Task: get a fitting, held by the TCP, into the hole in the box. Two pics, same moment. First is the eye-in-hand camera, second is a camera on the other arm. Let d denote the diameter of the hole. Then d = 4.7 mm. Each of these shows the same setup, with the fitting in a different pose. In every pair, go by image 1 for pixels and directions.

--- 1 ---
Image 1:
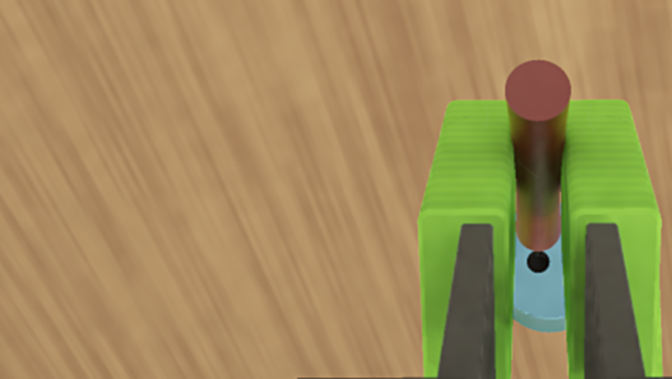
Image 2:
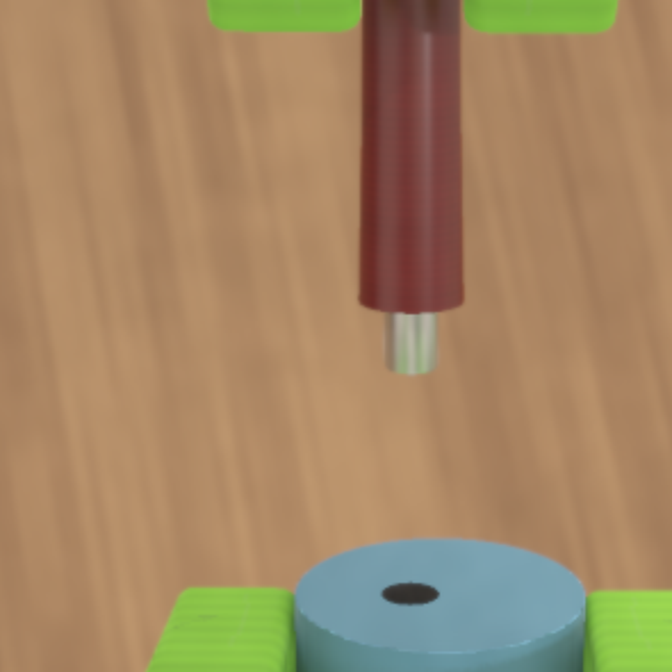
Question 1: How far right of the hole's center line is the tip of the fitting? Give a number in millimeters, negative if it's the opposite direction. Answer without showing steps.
0.0
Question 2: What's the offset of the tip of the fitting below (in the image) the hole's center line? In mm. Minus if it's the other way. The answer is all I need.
0.0

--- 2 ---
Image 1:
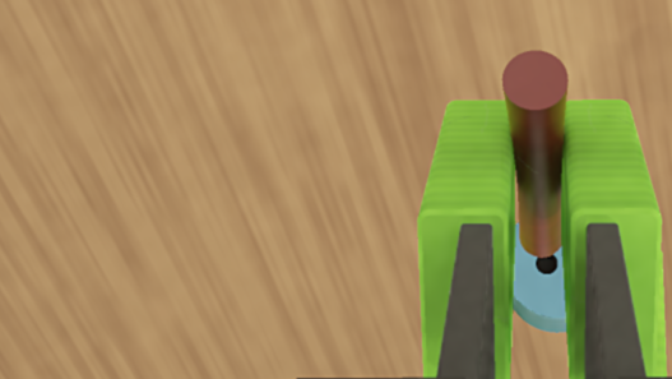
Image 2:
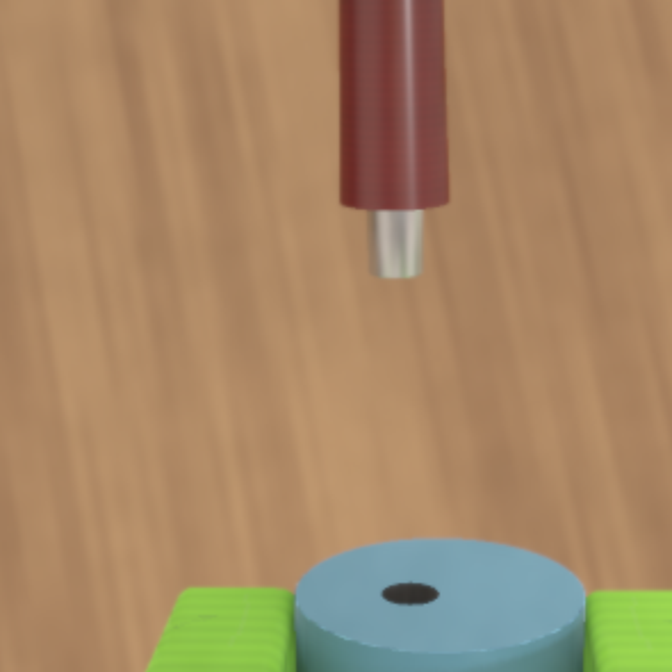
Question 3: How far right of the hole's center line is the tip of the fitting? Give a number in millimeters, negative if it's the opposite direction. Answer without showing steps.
-1.1
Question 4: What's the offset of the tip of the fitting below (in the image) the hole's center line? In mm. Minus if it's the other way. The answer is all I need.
+3.2
